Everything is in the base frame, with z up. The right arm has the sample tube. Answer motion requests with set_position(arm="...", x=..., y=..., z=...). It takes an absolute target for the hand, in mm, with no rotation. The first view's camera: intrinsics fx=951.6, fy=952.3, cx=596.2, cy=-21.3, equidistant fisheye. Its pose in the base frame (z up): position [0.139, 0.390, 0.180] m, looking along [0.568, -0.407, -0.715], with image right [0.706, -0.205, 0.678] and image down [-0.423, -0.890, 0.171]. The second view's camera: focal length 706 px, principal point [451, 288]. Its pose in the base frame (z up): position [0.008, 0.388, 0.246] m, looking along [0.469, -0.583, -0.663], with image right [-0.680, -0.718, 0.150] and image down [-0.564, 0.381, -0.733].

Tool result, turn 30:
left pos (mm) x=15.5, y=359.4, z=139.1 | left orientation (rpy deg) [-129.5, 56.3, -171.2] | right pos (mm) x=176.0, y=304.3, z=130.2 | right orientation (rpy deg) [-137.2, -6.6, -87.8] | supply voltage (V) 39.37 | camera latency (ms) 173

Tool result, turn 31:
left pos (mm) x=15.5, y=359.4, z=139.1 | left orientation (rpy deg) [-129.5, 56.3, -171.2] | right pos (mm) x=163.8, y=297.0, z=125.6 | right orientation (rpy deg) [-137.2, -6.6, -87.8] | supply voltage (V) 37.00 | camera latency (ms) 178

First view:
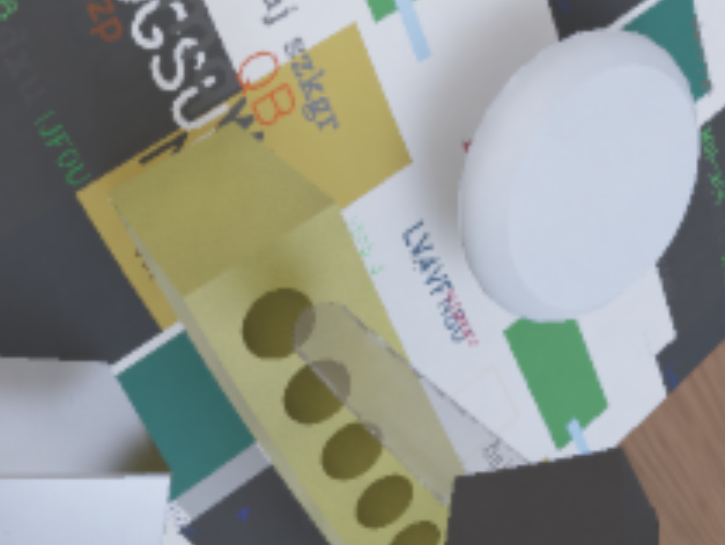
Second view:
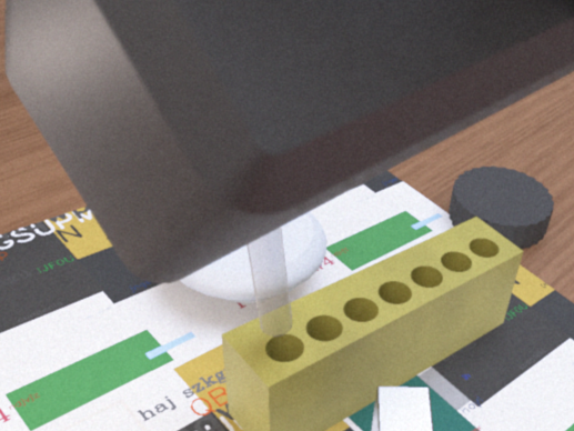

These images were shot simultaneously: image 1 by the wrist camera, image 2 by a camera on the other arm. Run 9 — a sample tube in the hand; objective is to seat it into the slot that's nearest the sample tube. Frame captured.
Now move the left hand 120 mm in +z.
set_position(arm="left", x=15.5, y=359.4, z=259.1)

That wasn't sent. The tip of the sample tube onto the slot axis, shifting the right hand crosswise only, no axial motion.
set_position(arm="right", x=159.2, y=296.7, z=125.6)
